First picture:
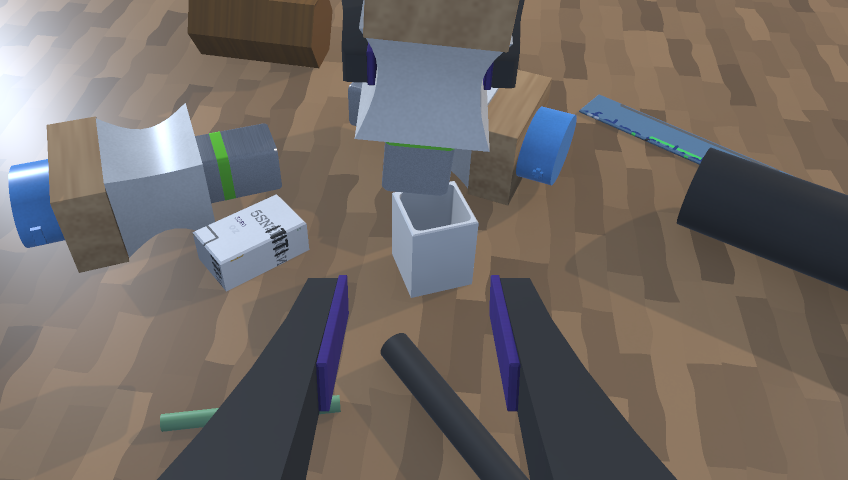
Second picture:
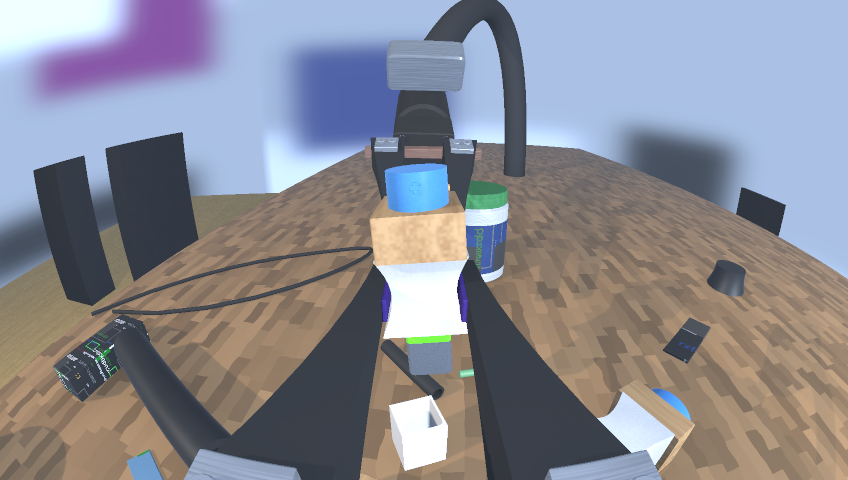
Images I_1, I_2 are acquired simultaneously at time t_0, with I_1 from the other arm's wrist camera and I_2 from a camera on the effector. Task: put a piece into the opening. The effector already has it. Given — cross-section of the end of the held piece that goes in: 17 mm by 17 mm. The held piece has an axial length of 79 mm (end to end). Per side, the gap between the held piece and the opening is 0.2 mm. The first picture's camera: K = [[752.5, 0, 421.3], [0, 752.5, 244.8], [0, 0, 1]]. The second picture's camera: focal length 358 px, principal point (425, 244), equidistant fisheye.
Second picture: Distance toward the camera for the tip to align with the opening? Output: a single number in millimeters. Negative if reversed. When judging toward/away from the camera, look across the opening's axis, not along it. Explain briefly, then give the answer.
The second picture: tip at (431, 362), opening at (417, 414)
The first picture: tip at (415, 172), opening at (434, 206)
Let g be the gap along the axis, d the offset away from the second picture's camera, and s the offset to the right in the second picture
s ≈ 5.7 mm
In the second picture it looks 21.9 mm out along the axis: 0.66 g + 0.75 d - 0.02 s = 21.9
In the first picture it looks 8.8 mm out along the axis: 0.75 g - 0.66 d - 0.02 s = 8.8
Solving: g = 21.3 mm, d = 10.6 mm
So: 10.6
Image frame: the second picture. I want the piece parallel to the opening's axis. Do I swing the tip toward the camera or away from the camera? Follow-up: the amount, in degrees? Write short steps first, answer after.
If it were straight, the piece would be seen about 50° from end-on
It's seen about 54° from end-on
Its rear end leans 54 - 50 = 4° away from the camera, so its tip points toward the camera
So: Away, 4 degrees
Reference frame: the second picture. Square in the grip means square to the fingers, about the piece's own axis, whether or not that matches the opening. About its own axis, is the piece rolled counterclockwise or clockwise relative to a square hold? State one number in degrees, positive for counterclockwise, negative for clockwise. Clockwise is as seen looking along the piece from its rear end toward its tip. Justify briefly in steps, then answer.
Across its tip, its midline runs from (411, 363) to (450, 361)
Square in the fingers, that would run from (411, 363) to (450, 361)
So it's rolled about 0°
So: 0
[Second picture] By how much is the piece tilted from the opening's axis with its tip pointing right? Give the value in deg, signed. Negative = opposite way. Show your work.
Tip at (431, 362)
50 mm back along its center line: (422, 248)
If it were straight, that would be at (432, 251)
The difference has a component of 9.9 px left
At about 2.83 px/mm, that's 9.9 / 2.83 = 3.5 mm
Its rear end leans asin(3.5 / 50) = 4° that way, so its tip points right
So: 4
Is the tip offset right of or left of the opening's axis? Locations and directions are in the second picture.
Right
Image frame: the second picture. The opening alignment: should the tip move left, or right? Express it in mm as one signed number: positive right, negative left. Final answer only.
-5.7
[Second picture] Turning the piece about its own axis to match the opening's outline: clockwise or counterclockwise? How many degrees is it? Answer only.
Counterclockwise, 20 degrees
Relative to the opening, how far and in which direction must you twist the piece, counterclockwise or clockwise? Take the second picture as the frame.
Twist it 20° counterclockwise.
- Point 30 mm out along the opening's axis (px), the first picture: (439, 120)
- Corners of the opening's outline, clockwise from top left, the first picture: (397, 193), (452, 183), (473, 220), (415, 231)
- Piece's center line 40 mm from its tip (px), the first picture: (431, 39)
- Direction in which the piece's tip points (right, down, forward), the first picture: [-0.10, 0.66, 0.74]
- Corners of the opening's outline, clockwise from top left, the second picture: (392, 405), (429, 397), (444, 423), (404, 434)
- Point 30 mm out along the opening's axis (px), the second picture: (416, 363)
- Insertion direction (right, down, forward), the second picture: [0.00, 0.93, 0.36]
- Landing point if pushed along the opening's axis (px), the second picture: (430, 397)
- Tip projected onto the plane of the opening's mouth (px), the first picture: (413, 231)
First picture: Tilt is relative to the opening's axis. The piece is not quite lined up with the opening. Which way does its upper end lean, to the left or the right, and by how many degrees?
To the right, 4°
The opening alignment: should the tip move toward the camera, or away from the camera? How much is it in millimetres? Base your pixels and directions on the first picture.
Away, 10.8 mm
